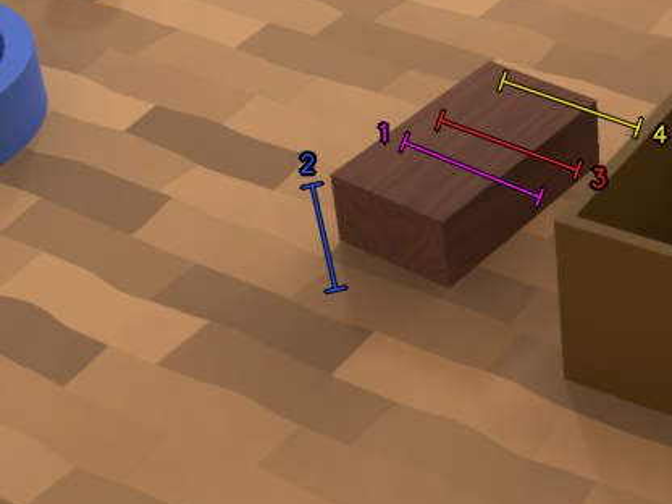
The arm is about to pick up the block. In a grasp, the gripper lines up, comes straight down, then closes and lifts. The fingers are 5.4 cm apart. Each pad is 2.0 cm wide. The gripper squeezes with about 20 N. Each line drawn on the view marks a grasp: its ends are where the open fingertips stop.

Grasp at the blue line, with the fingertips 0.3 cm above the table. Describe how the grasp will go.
A finger catches its edge, and pushes it aside.
